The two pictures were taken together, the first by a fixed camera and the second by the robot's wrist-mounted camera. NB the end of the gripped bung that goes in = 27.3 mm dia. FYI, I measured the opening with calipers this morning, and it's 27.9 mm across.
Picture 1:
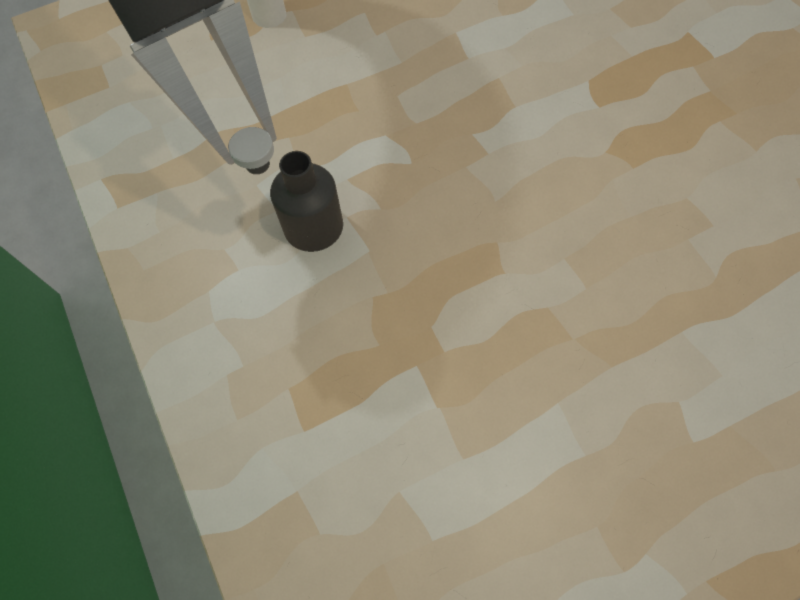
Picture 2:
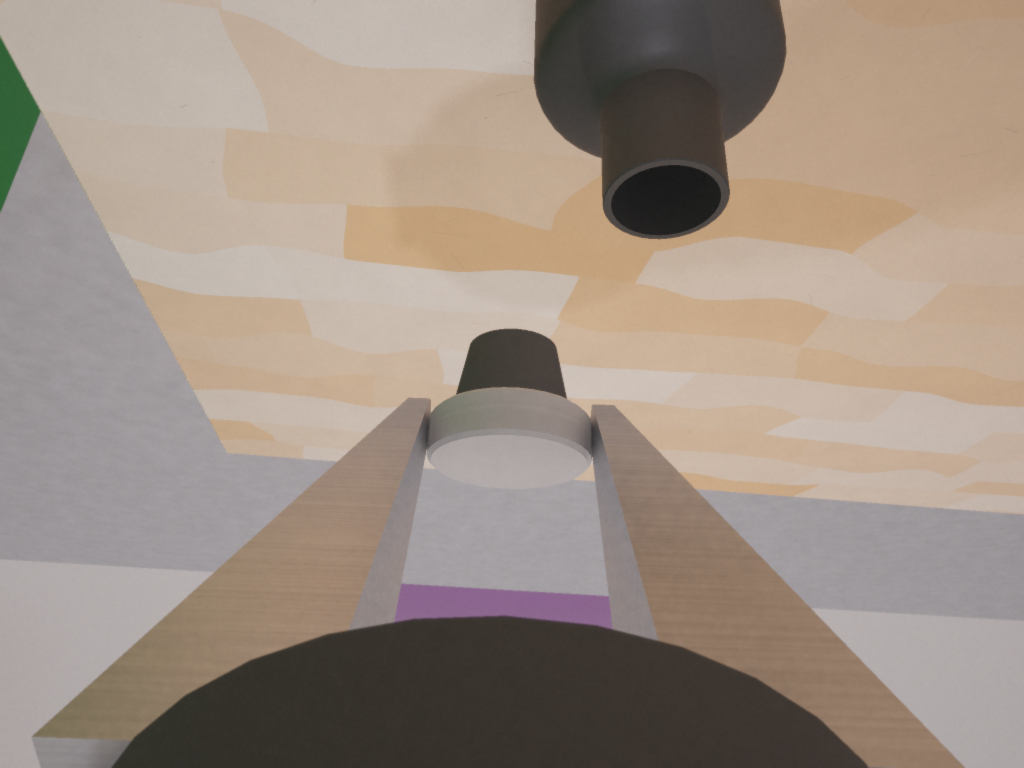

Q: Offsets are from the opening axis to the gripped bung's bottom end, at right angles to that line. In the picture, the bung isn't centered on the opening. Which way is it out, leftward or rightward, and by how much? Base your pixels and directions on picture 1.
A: Leftward, 33.7 mm

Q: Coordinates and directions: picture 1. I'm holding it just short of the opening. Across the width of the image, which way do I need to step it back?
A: To the right.

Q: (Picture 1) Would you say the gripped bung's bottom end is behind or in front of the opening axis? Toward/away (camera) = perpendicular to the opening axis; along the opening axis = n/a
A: In front

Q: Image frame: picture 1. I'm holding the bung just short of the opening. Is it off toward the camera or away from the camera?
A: It's off toward the camera.

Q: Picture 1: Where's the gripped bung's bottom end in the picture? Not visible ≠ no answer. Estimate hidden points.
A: [257, 164]

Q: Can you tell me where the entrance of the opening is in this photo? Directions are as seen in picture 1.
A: [295, 163]

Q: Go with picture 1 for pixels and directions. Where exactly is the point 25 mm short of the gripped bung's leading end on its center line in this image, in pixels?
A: [251, 147]

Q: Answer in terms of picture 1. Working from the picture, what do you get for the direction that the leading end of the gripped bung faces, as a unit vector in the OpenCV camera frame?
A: [0.03, 0.42, 0.91]

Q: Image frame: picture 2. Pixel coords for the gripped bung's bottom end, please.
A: [513, 350]

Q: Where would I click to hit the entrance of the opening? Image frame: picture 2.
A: [665, 202]

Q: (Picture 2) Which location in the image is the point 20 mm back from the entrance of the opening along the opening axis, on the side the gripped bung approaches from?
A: [669, 267]

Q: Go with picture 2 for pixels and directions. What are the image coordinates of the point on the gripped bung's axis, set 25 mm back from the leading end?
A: [509, 444]

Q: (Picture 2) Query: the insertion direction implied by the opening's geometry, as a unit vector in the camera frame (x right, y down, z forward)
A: [0.03, -0.90, 0.44]

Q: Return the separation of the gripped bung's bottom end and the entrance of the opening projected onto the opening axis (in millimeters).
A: 39.1 mm

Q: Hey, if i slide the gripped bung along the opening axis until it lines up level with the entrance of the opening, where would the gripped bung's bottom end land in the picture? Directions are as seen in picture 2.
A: [517, 222]

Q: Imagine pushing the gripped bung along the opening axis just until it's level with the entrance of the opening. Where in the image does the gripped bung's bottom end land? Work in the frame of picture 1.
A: [267, 189]
